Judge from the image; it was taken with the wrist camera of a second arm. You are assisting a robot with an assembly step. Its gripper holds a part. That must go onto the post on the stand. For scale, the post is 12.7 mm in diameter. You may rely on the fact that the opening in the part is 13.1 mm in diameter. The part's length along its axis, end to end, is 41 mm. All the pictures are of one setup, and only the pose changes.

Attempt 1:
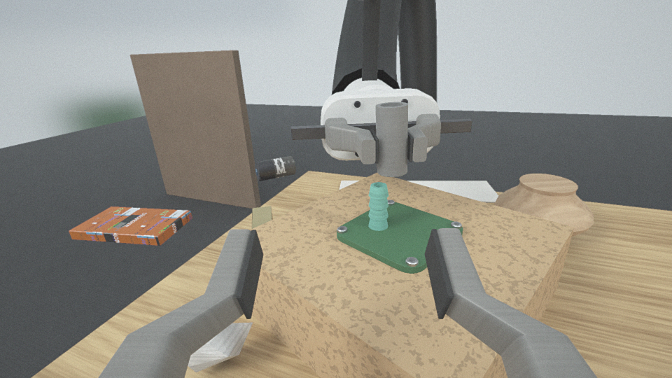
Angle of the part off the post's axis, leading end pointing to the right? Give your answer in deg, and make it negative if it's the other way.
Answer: 2
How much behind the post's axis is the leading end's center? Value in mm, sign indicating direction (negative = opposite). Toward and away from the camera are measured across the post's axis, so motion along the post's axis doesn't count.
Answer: 5.9
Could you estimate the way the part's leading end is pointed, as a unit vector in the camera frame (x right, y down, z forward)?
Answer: [0.08, 0.91, 0.40]
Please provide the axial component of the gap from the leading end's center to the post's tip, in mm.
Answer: 6.7 mm

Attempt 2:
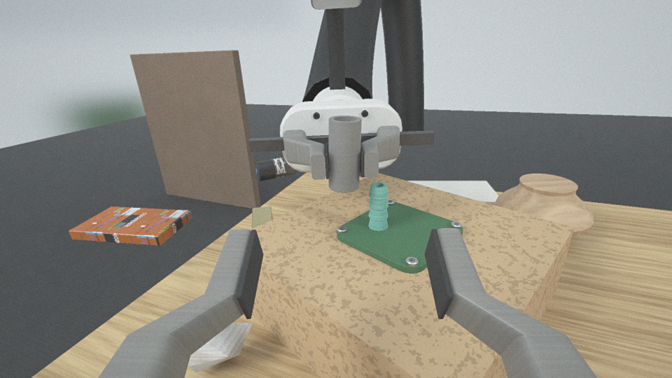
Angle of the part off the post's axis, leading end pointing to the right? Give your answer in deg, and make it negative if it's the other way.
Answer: -3
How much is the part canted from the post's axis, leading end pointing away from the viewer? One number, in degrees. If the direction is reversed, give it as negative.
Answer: 1
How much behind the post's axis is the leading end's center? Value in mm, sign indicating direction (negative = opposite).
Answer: -5.3
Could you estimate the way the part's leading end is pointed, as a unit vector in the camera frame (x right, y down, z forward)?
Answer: [-0.01, 0.91, 0.41]
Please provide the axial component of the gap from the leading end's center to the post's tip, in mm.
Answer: 1.5 mm

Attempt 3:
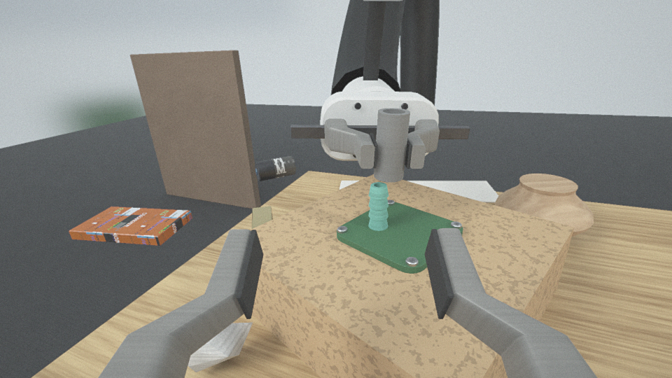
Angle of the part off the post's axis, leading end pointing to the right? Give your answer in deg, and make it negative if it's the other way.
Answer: -3
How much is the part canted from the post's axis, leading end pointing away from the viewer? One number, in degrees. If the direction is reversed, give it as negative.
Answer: 2
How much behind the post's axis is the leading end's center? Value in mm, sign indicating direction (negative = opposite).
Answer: 7.3
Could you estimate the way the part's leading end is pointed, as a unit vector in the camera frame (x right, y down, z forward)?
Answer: [-0.01, 0.90, 0.43]
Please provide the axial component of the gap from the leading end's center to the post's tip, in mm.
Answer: 2.8 mm

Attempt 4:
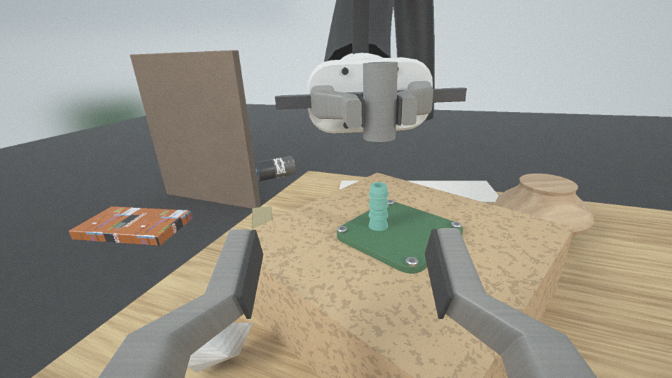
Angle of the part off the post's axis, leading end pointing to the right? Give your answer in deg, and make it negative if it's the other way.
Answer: 0
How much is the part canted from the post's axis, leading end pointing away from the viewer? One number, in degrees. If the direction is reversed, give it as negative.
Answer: 0
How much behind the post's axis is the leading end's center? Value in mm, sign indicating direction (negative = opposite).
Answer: 0.0
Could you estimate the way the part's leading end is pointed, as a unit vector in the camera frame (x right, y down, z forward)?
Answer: [0.04, 0.92, 0.40]
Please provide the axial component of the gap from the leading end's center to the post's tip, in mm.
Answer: 29.9 mm

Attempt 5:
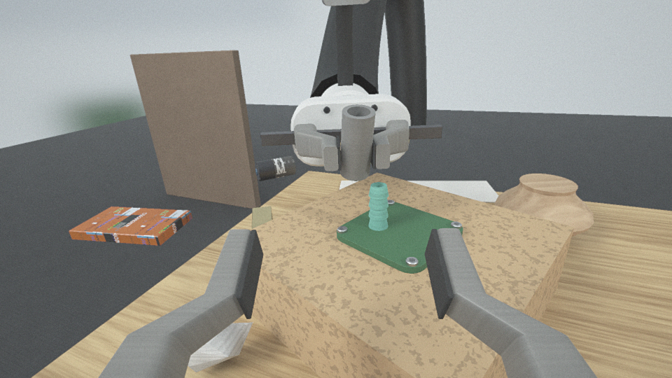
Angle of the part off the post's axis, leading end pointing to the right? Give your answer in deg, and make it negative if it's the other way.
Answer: -5
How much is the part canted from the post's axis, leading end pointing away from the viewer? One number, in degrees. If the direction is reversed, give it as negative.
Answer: 14
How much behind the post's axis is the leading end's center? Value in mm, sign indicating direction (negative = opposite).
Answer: 4.4
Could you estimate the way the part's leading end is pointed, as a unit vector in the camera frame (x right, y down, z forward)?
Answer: [-0.02, 0.79, 0.62]
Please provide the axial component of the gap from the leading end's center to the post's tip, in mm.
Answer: 6.8 mm

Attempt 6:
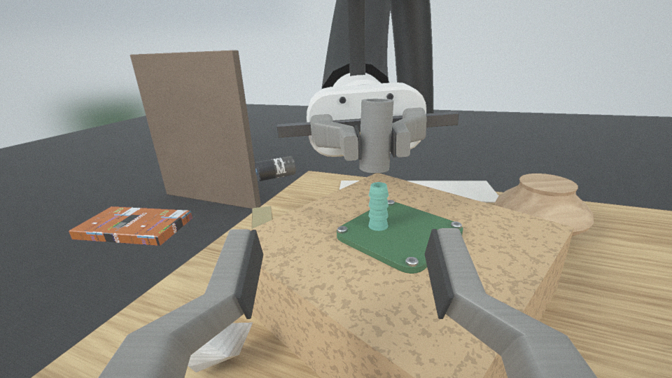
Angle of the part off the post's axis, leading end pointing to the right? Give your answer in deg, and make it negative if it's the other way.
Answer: -2
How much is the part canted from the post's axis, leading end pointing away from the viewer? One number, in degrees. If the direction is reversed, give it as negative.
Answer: -2
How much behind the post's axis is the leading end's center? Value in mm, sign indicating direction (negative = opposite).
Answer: 4.3
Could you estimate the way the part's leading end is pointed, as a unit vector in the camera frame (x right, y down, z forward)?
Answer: [0.00, 0.93, 0.37]
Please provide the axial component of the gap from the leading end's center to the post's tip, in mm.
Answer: 9.3 mm

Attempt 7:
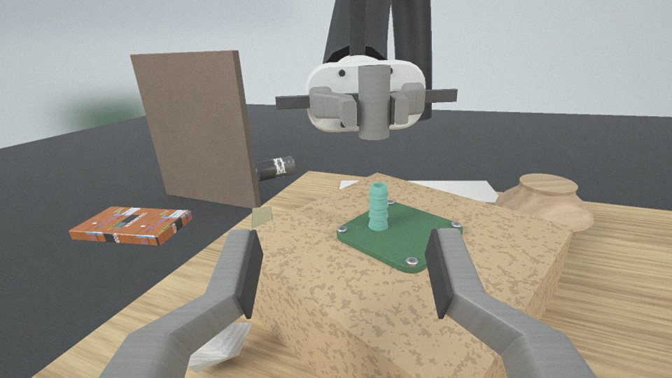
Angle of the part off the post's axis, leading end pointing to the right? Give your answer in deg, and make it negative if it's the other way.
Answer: 0
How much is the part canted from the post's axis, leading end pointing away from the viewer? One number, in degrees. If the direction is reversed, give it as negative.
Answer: 0
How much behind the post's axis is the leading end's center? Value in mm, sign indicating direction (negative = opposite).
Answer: 11.5
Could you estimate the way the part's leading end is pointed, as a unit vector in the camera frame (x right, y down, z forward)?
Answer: [0.04, 0.92, 0.40]
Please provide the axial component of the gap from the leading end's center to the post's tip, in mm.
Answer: 27.9 mm
